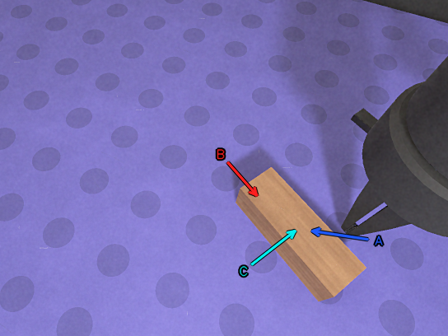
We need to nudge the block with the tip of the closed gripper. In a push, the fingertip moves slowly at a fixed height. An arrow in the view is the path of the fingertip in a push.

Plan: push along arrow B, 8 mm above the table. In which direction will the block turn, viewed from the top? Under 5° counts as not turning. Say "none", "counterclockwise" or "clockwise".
none
